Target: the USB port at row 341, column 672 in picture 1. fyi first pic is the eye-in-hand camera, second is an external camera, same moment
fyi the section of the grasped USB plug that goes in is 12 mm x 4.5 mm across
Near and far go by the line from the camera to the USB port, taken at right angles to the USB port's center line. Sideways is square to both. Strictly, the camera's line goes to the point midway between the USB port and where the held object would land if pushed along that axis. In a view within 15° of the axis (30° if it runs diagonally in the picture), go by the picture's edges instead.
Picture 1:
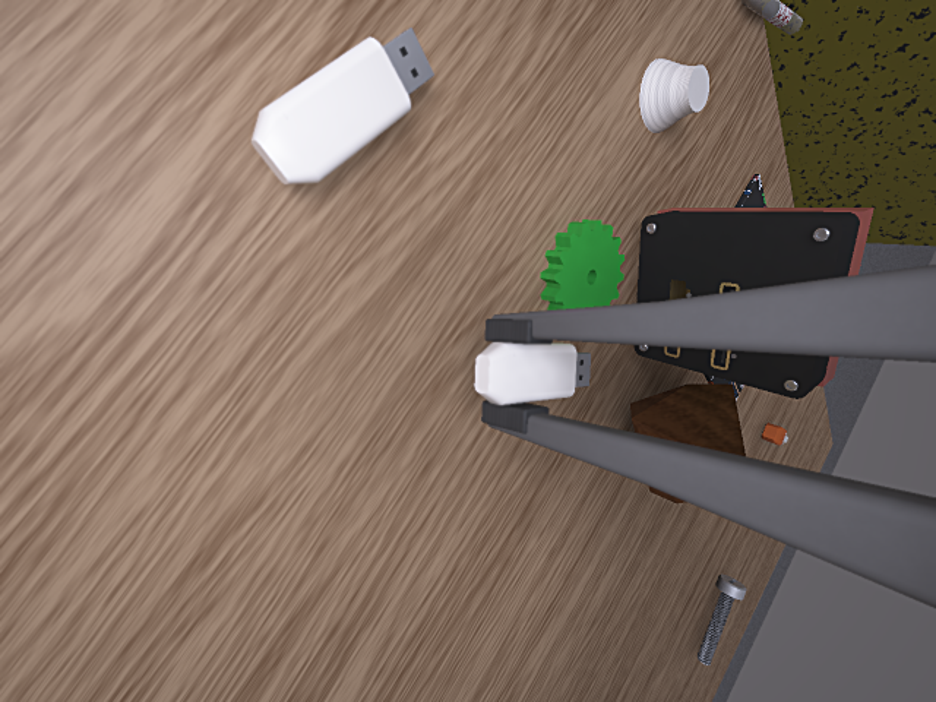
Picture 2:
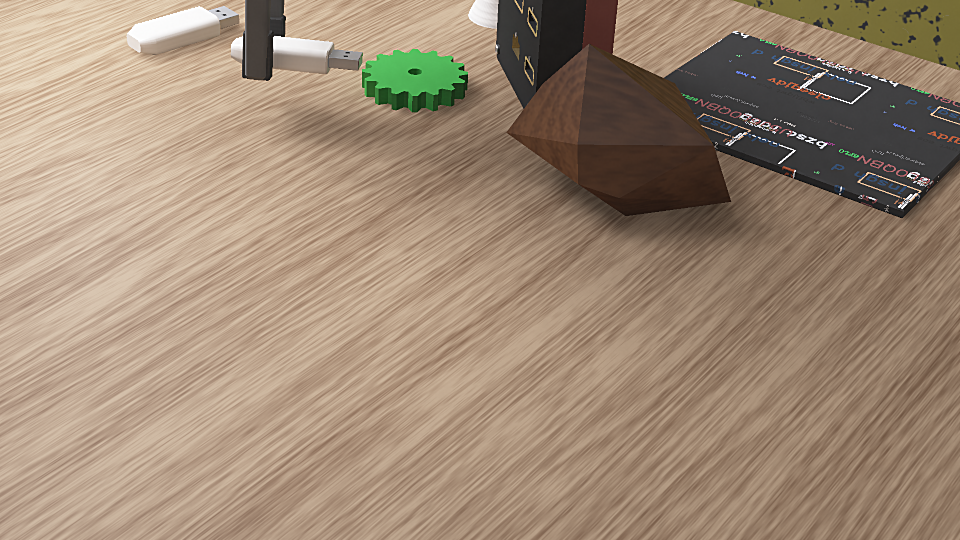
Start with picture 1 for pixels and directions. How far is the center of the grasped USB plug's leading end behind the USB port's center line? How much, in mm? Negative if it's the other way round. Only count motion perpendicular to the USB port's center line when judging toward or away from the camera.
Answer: -9

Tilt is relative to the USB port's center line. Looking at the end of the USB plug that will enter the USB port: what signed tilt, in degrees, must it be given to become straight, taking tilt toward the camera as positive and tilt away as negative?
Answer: 12°

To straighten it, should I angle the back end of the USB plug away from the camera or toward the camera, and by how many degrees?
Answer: Away from the camera, 12 degrees

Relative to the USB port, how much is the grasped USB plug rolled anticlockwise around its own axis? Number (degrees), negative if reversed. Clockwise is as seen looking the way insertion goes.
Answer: 10
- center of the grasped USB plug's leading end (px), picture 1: (585, 369)
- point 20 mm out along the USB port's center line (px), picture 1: (648, 353)
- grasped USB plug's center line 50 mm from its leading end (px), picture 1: (484, 374)
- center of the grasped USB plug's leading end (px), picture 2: (360, 61)
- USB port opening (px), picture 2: (529, 70)
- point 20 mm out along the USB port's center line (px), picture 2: (481, 73)
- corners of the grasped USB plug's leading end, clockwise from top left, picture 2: (363, 52), (362, 62), (358, 71), (358, 60)
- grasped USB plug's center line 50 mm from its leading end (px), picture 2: (236, 48)
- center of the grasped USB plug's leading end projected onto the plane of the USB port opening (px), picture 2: (524, 52)
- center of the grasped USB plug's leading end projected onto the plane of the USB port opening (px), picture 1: (683, 323)

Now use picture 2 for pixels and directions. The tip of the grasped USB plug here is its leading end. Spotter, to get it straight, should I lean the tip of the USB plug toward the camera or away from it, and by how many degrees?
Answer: Away from the camera, 14°

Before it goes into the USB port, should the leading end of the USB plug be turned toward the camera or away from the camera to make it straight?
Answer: away
